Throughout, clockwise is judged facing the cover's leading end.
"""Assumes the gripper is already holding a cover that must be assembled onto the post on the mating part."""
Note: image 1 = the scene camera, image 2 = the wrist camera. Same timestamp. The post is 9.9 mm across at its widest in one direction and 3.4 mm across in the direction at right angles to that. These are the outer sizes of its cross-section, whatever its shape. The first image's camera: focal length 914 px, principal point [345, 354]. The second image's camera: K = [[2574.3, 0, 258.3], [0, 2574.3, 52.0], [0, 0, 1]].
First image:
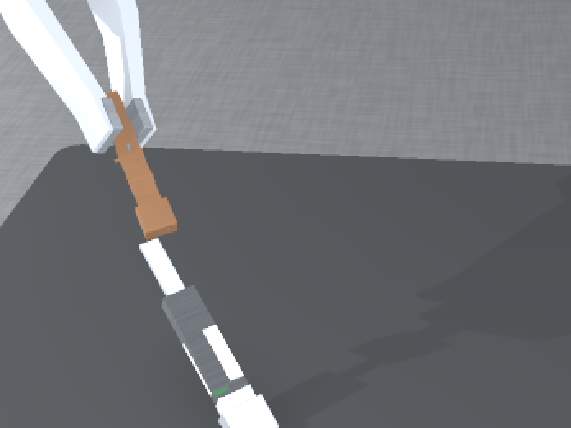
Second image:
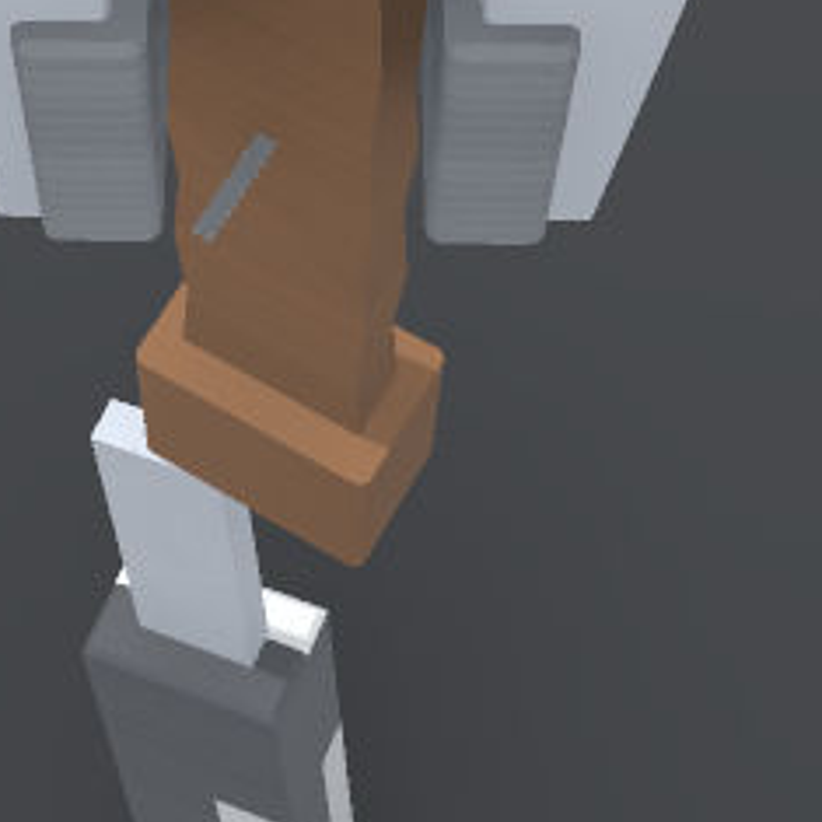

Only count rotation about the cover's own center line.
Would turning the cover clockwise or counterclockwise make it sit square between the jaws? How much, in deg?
Clockwise, 30.3 deg
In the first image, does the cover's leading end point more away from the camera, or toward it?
Toward
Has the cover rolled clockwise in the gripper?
No
